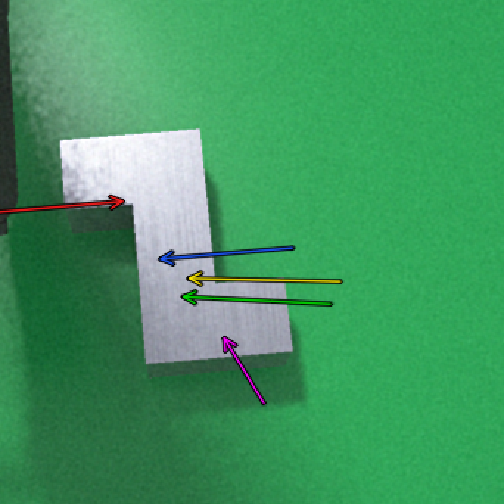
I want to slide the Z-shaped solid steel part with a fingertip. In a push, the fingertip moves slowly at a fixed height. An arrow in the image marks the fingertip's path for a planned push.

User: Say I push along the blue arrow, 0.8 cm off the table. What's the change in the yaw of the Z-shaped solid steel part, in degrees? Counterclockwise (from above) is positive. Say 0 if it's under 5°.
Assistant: 0
